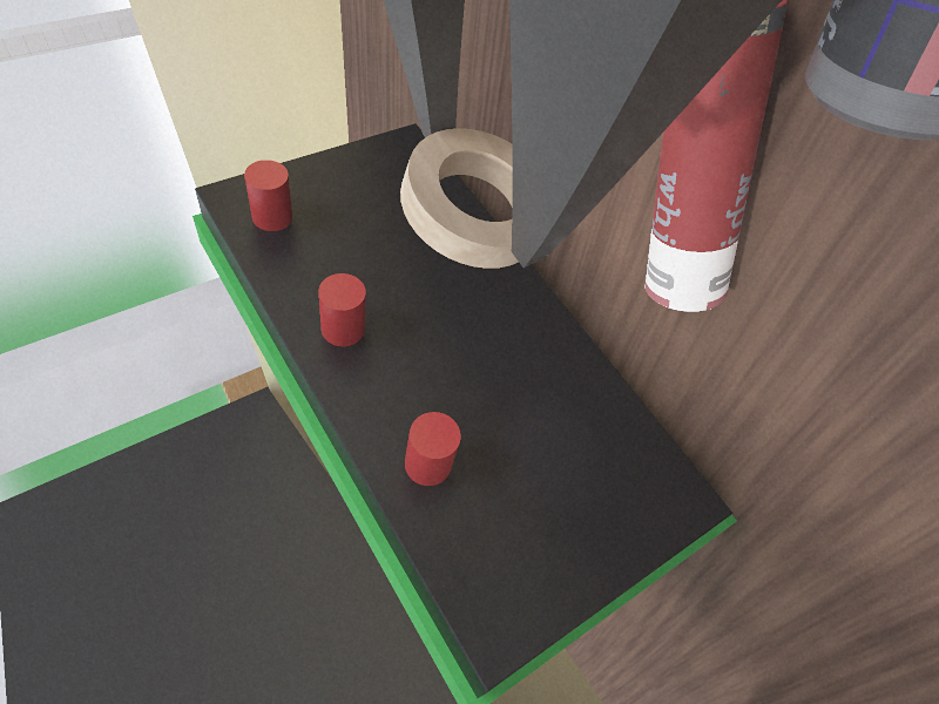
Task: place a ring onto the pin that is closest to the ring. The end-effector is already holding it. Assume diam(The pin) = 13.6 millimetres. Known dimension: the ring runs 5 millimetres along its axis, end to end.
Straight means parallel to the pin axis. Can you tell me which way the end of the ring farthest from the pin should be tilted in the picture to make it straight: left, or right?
Left
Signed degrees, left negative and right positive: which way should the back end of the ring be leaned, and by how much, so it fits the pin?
-10°
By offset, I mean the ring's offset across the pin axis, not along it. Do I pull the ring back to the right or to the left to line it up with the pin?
right
